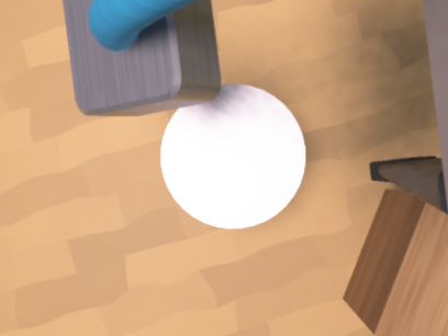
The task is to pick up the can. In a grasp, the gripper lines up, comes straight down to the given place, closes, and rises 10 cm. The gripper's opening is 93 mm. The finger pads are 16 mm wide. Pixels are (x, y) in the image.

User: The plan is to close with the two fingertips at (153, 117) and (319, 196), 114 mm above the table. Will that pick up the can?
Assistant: No.
